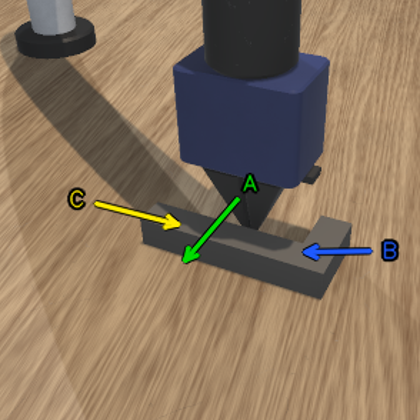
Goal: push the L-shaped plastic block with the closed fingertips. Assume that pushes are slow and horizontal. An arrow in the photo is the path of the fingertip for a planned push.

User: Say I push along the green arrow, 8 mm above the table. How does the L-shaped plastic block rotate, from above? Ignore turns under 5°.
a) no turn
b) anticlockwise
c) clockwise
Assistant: b
